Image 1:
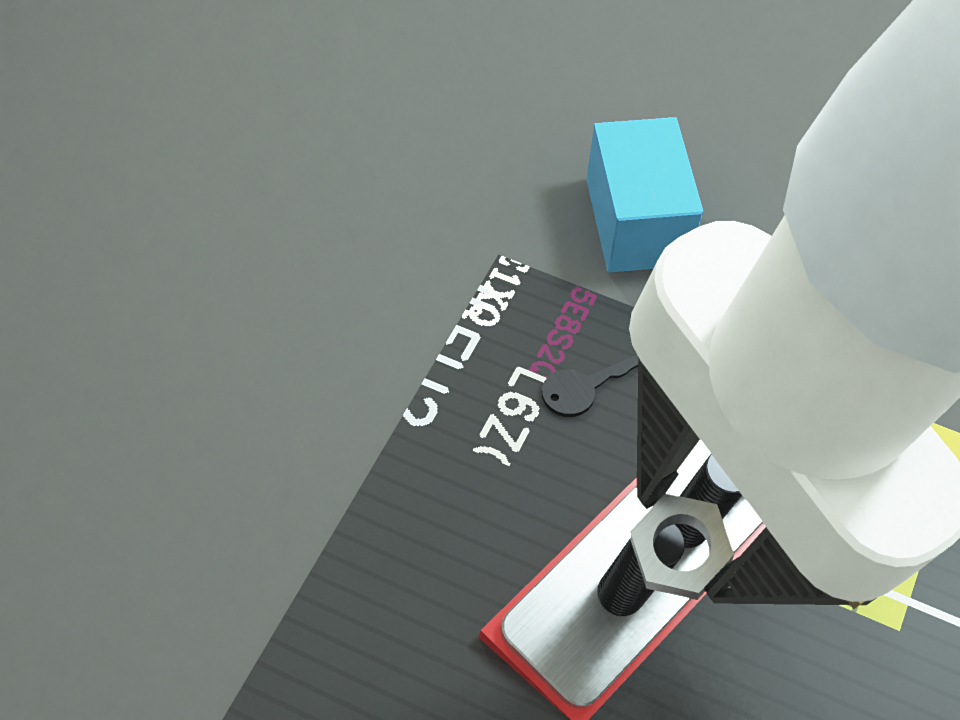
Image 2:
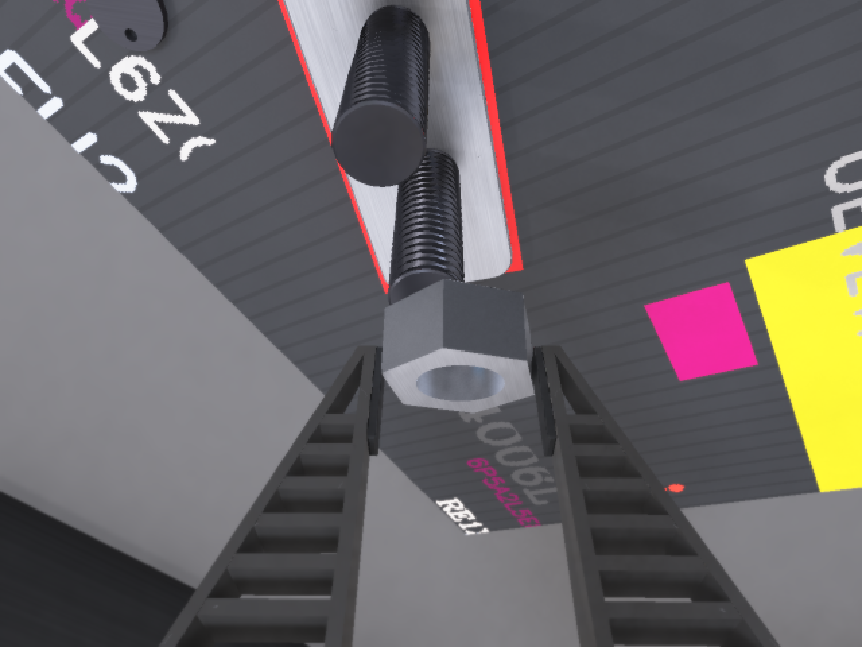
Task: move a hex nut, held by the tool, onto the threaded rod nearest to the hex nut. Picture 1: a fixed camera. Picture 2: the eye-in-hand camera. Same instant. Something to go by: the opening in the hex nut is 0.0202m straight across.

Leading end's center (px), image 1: (680, 551)
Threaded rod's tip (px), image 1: (660, 541)
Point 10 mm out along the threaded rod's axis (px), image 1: (667, 531)
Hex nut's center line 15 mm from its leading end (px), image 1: (681, 543)
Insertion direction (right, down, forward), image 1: [-0.15, 0.46, 0.88]
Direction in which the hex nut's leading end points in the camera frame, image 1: [0.11, 0.31, 0.94]
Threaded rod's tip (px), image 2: (426, 300)
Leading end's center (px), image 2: (459, 319)
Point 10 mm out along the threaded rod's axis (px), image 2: (425, 327)
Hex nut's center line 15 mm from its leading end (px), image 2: (460, 376)
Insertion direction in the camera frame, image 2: [0.01, -0.68, 0.73]
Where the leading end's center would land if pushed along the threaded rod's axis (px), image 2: (459, 298)
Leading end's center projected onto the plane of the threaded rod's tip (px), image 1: (674, 558)
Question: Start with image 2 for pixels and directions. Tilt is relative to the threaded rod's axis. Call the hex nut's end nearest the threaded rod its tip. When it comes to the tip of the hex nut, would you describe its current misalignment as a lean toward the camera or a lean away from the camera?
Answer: Toward
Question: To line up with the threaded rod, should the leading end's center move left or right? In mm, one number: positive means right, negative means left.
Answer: -8.2
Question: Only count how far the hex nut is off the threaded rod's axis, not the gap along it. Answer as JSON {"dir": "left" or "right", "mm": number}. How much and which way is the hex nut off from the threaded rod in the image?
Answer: {"dir": "right", "mm": 8.2}
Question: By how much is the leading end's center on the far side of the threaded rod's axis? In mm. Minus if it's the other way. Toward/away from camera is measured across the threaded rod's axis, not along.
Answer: -0.7
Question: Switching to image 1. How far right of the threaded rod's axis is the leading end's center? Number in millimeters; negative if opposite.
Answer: 5.2
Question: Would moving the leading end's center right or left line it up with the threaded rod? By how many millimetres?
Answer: Left, 5.2 mm
